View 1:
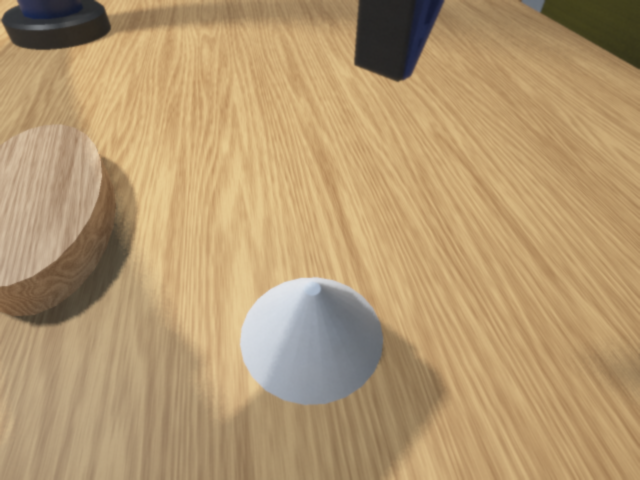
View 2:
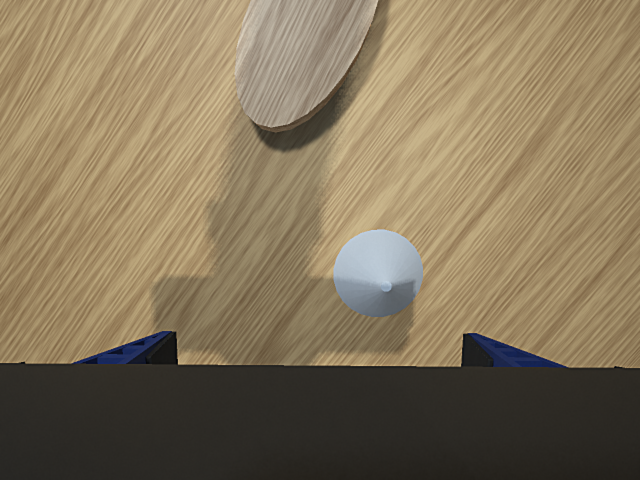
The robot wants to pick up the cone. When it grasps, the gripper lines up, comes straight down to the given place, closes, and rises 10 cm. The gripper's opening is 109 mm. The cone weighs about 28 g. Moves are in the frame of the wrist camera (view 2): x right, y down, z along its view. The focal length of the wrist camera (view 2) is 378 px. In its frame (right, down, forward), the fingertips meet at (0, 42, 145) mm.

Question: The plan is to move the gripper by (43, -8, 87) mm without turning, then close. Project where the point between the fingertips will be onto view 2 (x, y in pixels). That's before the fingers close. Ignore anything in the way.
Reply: (389, 295)

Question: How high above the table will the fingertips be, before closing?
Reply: 18 mm

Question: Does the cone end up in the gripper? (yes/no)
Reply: no
